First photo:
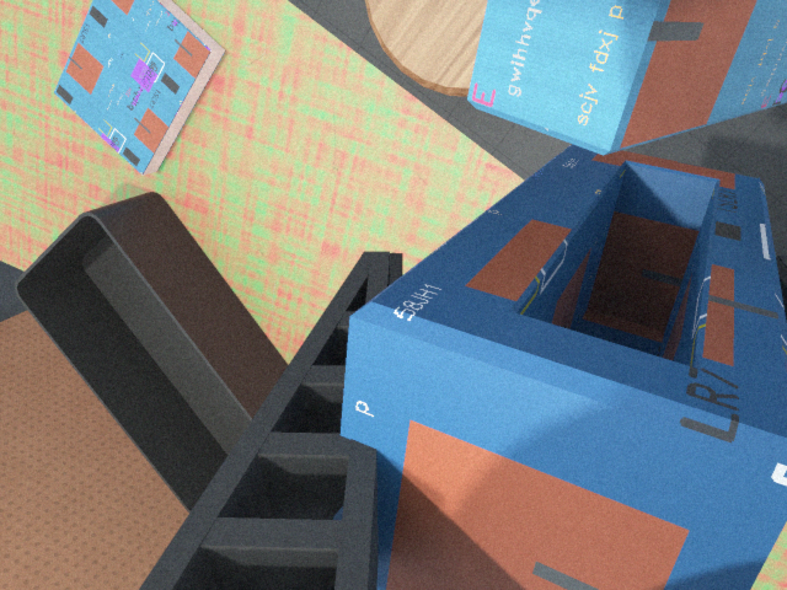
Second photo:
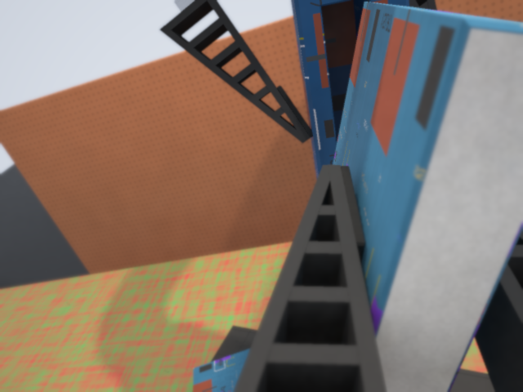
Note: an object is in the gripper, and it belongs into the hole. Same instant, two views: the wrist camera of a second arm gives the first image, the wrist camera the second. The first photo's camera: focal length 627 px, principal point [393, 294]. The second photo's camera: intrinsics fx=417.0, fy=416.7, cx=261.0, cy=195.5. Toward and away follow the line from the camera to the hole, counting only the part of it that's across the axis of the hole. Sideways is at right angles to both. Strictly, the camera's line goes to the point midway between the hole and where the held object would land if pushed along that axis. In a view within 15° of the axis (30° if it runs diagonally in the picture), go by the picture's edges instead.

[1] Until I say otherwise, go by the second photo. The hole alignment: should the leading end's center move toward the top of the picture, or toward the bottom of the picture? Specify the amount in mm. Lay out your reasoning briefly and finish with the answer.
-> Leading end at [362, 123], hole at [354, 109]
Gap along the axis ≈ 19.5 mm
Pushed straight in, it lands at [354, 109]
Its miss has a component of 0.3 px toward the top of the picture
Scale that way ≈ 2.28 px/mm
Offset = 0.3 / 2.28 = 0.1 mm
=> down, 0.1 mm
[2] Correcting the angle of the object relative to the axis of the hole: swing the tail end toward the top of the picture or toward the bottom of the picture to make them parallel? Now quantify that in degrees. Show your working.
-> Leading end at [362, 123]
50 mm back along its center line: [382, 172]
If it were straight, that would be at [396, 176]
The difference has a component of 4.2 px toward the top of the picture
At about 3.23 px/mm, that's 4.2 / 3.23 = 1.3 mm
Its tail end leans asin(1.3 / 50) = 1° that way, so its leading end points toward the bottom of the picture
=> down, 1 degree
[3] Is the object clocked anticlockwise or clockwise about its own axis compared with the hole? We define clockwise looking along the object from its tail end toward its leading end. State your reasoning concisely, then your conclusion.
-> Across its leading end, its midline runs from [343, 120] to [382, 125]
Matched to the hole, that would run from [342, 126] to [383, 120]
So it's rolled about 17° clockwise
=> clockwise
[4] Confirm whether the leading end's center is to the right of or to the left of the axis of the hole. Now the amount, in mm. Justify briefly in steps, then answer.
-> Leading end at [362, 123], hole at [354, 109]
Gap along the axis ≈ 19.5 mm
Pushed straight in, it lands at [354, 109]
Its miss has a component of 0.5 px to the left
Scale that way ≈ 2.32 px/mm
Offset = 0.5 / 2.32 = 0.2 mm
=> left, 0.2 mm
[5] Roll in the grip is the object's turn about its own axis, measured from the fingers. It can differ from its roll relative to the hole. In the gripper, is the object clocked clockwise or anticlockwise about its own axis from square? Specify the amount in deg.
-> clockwise, 6 degrees
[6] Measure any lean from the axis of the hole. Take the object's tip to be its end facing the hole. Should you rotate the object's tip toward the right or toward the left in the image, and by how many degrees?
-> Toward the left, 5°
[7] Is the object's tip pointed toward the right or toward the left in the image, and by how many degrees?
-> Toward the right, 5°
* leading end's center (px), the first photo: [687, 100]
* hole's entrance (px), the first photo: [648, 224]
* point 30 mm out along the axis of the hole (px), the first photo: [709, 22]
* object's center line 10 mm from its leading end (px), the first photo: [715, 27]
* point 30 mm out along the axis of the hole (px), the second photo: [368, 132]
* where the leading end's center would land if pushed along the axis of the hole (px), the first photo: [649, 224]
